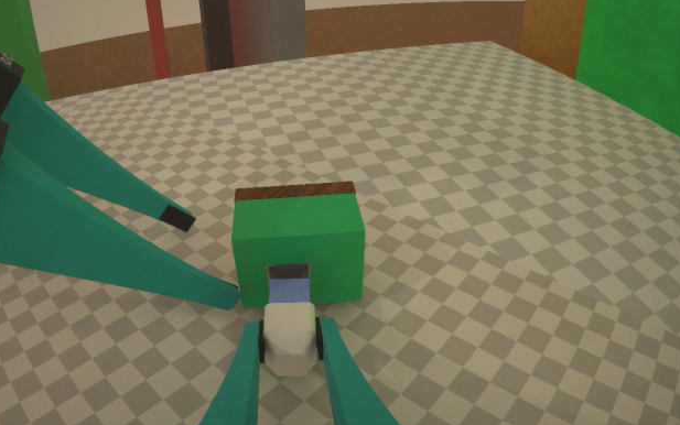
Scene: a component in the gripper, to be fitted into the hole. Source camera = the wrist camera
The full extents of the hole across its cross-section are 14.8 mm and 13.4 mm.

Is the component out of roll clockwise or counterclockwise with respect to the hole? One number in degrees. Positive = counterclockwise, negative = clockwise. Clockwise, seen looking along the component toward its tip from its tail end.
-1
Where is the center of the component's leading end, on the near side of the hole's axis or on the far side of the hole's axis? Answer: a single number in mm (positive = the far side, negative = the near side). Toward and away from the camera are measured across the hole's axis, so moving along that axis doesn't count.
0.0
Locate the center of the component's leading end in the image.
[290, 293]
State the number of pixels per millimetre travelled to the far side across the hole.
2.0
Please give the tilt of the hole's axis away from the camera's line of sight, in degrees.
44°
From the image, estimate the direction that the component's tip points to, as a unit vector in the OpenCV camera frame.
[-0.03, -0.50, 0.86]
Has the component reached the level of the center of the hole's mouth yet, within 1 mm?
No
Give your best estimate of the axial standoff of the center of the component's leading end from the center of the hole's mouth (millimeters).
6.2 mm
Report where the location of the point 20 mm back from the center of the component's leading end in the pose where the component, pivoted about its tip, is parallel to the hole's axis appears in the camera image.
[292, 338]
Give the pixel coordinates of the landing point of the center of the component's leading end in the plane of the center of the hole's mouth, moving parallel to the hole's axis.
[289, 280]
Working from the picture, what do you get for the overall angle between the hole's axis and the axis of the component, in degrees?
2°
